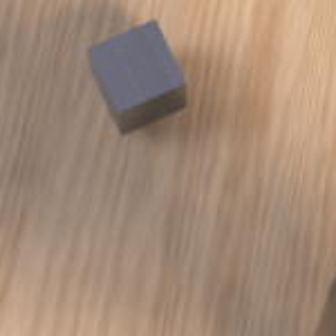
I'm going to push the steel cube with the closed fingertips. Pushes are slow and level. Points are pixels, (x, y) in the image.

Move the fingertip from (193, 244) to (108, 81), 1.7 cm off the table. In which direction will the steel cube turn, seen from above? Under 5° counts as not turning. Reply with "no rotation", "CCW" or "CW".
CW
